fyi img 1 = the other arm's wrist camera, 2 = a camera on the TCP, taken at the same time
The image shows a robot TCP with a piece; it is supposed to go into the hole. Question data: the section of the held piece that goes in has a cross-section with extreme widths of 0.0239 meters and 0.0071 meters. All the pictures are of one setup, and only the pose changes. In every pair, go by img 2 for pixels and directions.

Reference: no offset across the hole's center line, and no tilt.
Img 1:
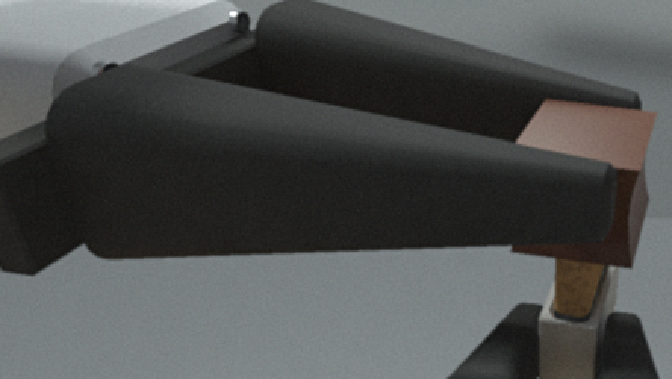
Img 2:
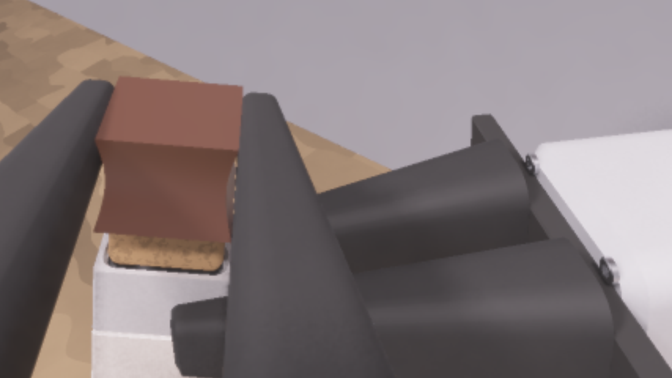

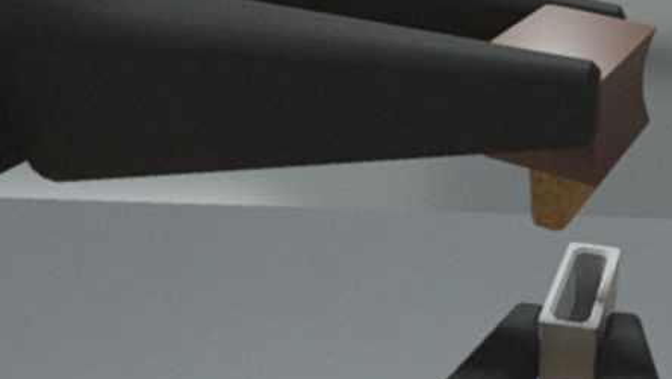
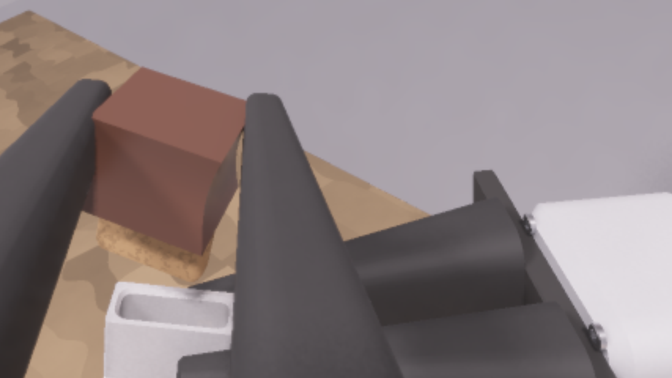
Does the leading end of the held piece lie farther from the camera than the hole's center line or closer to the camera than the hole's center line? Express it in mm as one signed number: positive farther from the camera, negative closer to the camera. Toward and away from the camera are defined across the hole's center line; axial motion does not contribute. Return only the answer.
-3.3
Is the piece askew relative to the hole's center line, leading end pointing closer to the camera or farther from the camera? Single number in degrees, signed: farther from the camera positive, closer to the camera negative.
+1
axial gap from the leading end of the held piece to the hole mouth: 17.1 mm
